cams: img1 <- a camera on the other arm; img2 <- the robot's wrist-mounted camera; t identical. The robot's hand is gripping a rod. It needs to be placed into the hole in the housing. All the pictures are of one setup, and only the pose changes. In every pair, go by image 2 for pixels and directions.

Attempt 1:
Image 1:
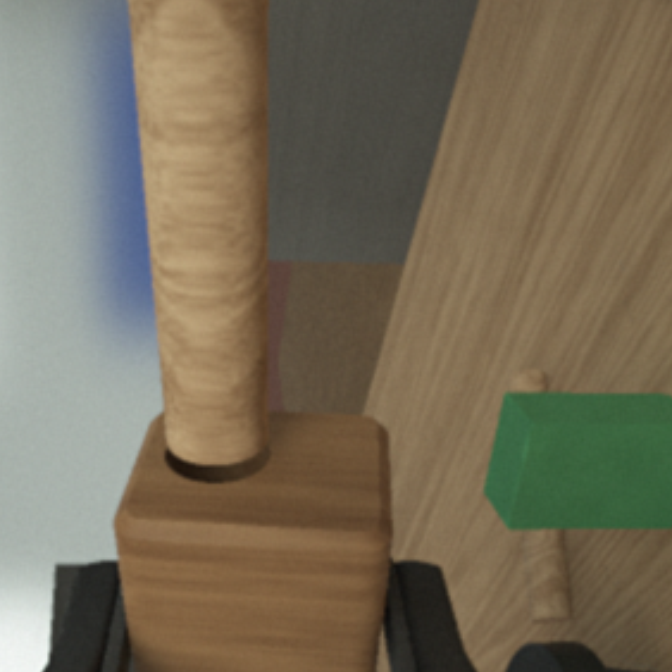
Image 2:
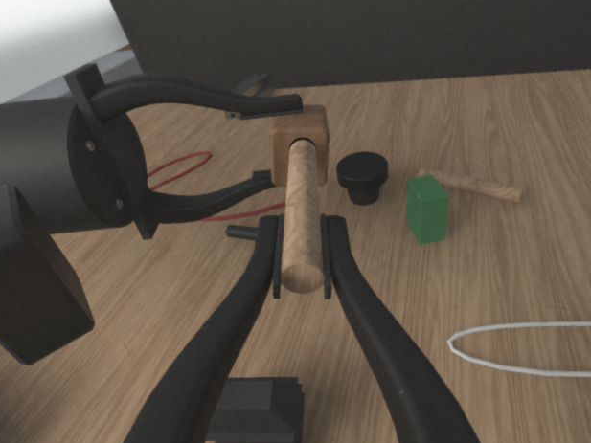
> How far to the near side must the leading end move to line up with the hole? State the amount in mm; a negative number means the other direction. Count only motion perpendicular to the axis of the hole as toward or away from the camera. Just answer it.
0
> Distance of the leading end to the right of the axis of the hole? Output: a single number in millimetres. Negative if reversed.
0
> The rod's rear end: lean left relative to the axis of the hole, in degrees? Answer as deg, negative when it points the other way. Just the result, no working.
0
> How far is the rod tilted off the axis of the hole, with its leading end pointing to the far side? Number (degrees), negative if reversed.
0
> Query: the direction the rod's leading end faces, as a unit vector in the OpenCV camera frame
[0.02, -0.59, 0.81]
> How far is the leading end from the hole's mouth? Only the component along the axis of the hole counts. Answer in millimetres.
2 mm

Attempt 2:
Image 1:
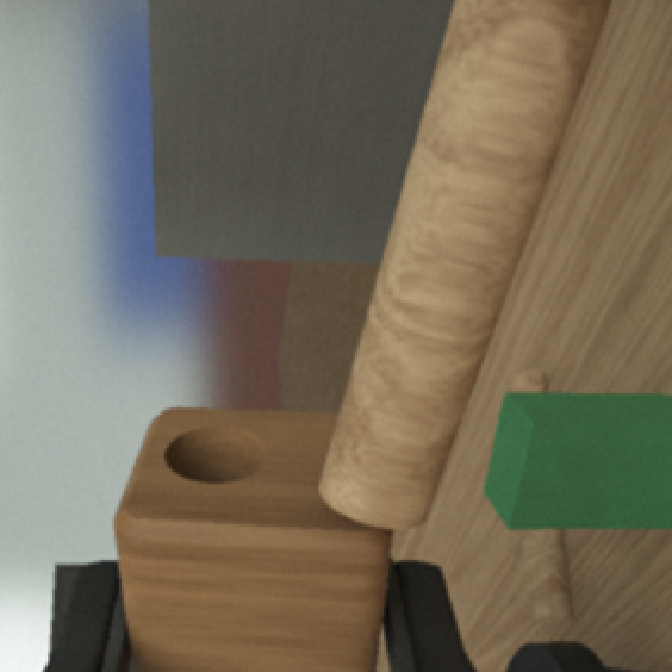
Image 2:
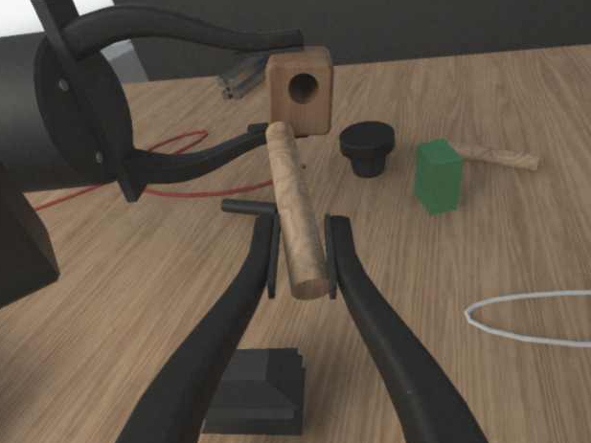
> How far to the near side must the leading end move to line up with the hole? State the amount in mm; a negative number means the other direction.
20
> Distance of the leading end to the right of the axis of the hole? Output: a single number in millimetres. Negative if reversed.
-9
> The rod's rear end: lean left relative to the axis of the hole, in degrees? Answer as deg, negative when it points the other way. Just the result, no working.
-11
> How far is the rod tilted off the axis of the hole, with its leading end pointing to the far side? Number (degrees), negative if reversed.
-11
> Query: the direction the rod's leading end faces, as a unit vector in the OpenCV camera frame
[-0.15, -0.73, 0.67]
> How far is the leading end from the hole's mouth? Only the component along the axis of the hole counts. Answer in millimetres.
2 mm

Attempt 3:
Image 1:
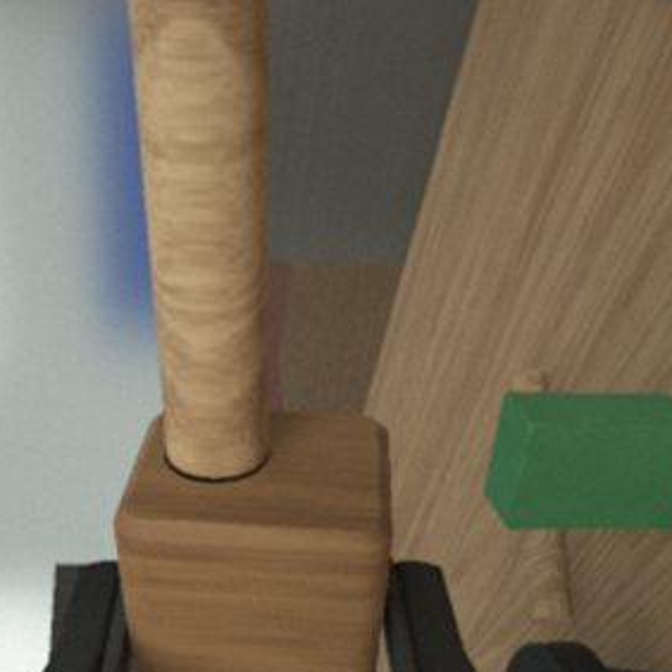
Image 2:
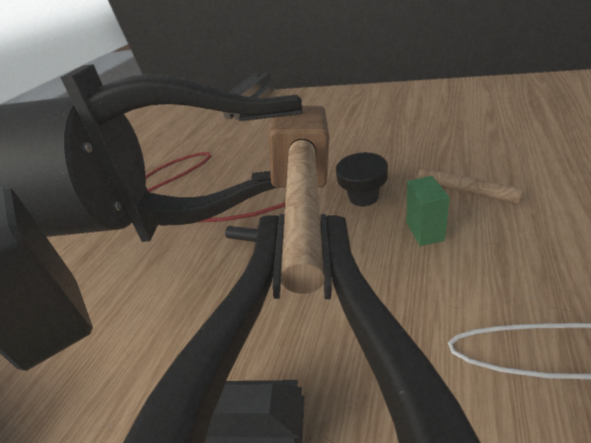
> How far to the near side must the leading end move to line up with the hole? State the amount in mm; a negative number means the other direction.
0
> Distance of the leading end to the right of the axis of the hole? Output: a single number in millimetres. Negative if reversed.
0
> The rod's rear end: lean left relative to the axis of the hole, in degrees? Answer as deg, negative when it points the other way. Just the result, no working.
0
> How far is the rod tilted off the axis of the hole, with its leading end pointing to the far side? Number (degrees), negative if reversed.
0
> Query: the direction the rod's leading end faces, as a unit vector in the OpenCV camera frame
[0.01, -0.59, 0.81]
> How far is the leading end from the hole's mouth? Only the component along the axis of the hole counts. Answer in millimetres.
1 mm

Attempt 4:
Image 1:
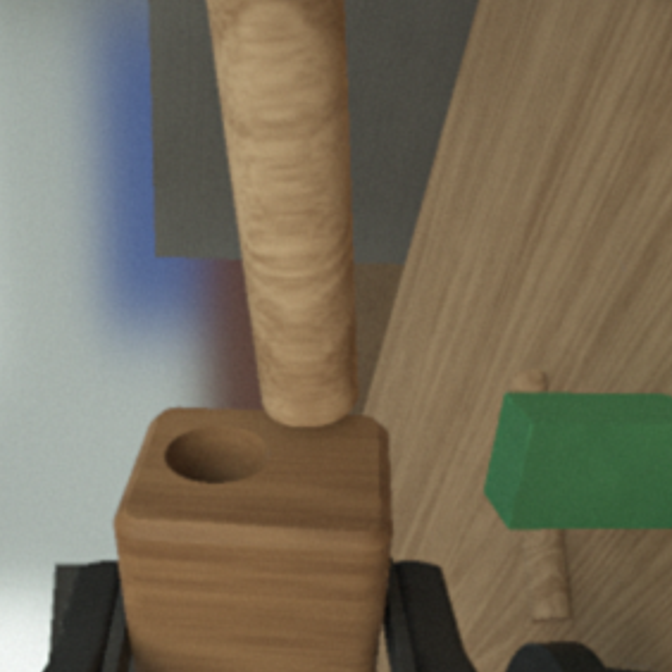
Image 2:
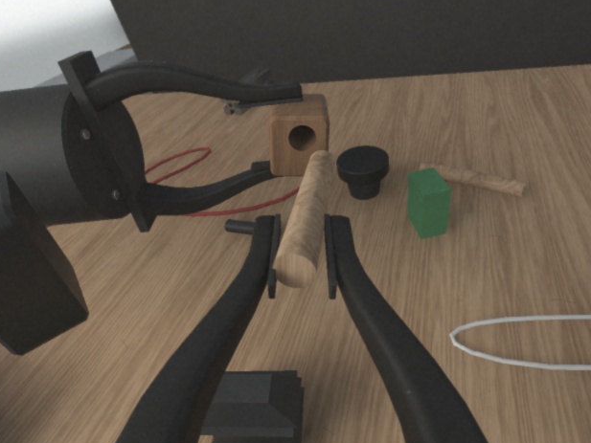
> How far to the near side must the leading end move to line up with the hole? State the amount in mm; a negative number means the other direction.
11
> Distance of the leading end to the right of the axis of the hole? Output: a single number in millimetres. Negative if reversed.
9
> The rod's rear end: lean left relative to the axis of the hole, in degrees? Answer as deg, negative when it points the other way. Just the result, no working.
8
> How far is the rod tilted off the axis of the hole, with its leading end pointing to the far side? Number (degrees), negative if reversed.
6
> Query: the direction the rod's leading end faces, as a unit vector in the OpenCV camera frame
[0.17, -0.50, 0.85]
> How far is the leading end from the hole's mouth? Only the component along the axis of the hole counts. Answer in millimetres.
3 mm

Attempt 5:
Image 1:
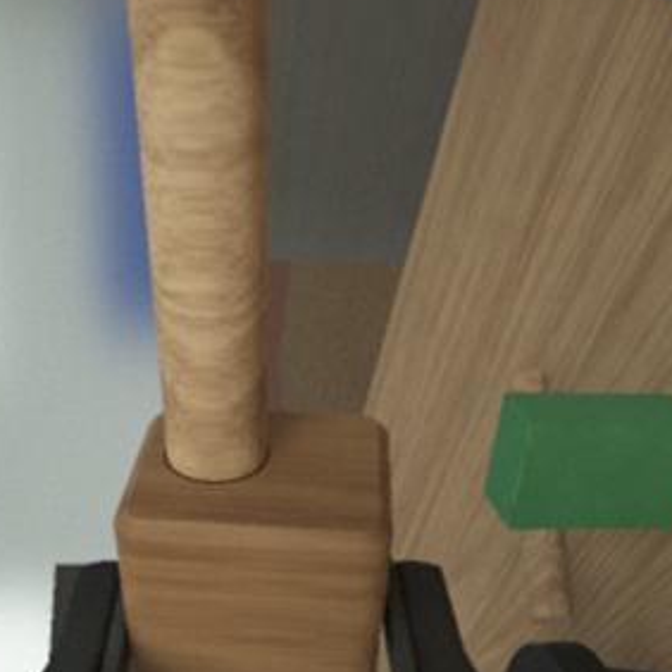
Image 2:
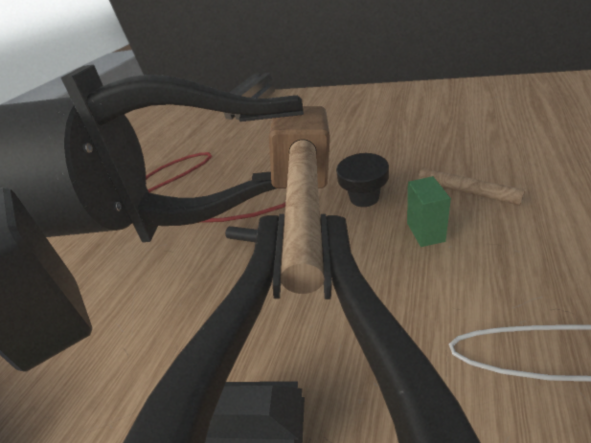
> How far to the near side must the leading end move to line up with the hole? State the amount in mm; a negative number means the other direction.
0
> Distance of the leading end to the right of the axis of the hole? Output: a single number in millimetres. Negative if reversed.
0
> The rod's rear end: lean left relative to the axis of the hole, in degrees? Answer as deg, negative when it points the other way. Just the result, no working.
0
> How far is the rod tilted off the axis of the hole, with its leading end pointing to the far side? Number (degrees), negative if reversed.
0
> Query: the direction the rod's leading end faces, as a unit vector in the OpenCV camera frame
[0.02, -0.59, 0.81]
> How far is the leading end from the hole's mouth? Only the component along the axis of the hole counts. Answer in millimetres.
0 mm

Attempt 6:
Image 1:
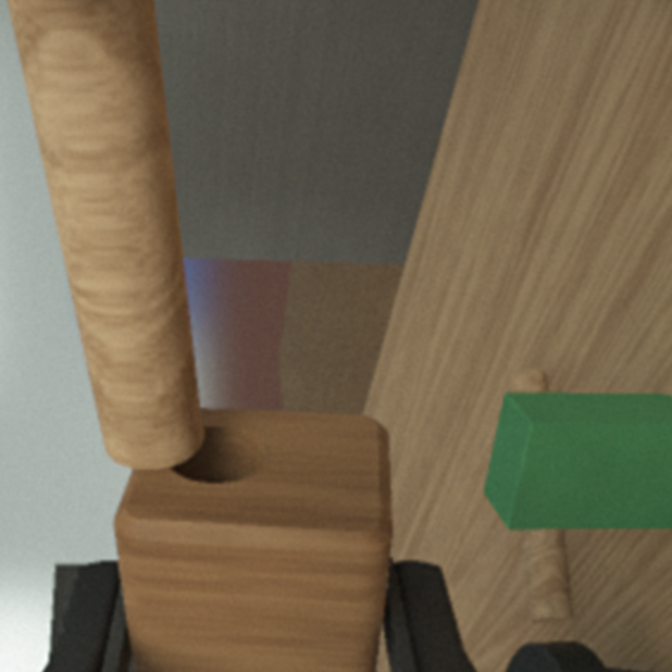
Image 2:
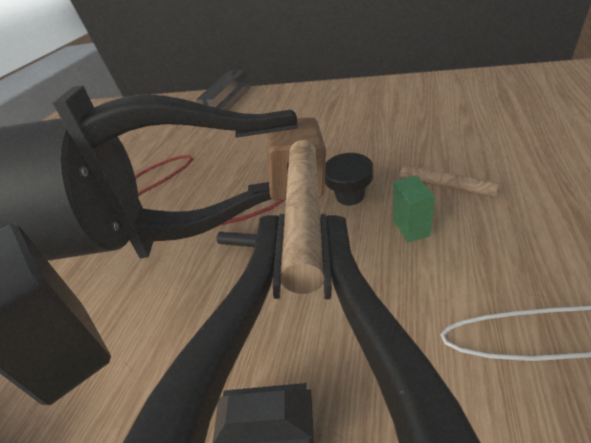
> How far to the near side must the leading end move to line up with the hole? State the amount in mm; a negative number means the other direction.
-8
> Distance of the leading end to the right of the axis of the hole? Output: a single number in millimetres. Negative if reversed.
2
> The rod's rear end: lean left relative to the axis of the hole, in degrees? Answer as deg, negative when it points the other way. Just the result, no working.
5
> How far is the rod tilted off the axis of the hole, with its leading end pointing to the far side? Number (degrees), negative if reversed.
3
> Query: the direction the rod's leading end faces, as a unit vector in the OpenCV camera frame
[0.02, -0.59, 0.81]
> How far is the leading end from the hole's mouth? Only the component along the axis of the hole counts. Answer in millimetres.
1 mm
